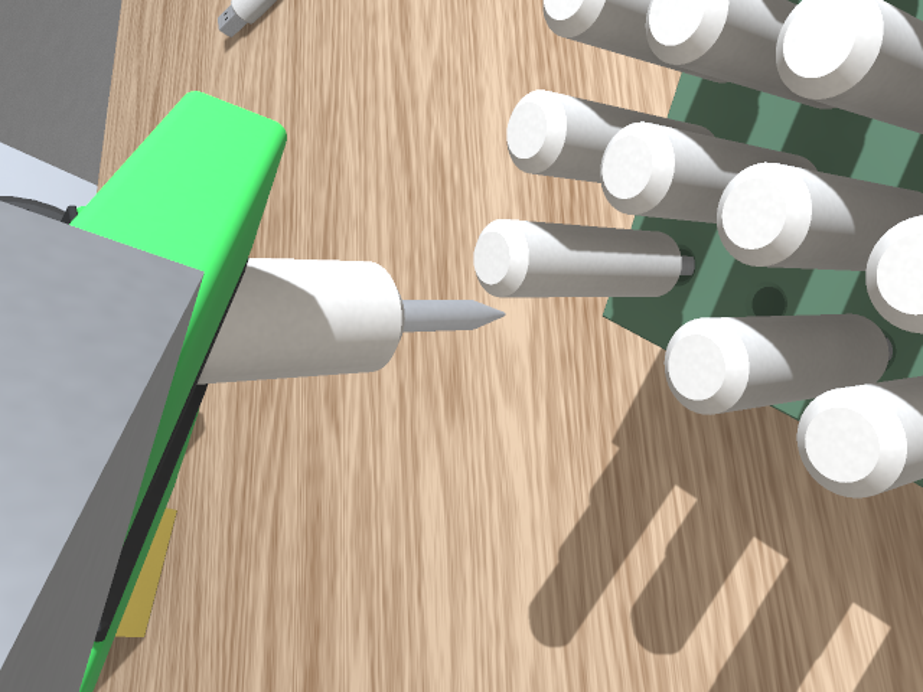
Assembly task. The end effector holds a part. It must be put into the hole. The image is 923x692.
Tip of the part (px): [503, 314]
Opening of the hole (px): [765, 304]
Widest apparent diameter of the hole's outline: 36 px
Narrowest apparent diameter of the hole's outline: 33 px
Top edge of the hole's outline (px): [765, 286]
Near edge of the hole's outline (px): [782, 304]
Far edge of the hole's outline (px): [749, 304]
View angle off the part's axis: 46°
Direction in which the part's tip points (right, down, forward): [0.75, -0.04, 0.66]
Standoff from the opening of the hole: 66.5 mm
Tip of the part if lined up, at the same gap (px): [498, 307]
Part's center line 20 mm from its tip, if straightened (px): [376, 316]
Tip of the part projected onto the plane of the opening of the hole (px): [771, 309]

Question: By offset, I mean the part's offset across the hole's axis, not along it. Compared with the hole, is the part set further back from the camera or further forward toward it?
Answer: Further forward

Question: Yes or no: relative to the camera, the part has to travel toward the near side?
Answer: No

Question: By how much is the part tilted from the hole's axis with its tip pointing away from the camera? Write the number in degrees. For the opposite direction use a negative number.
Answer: 0
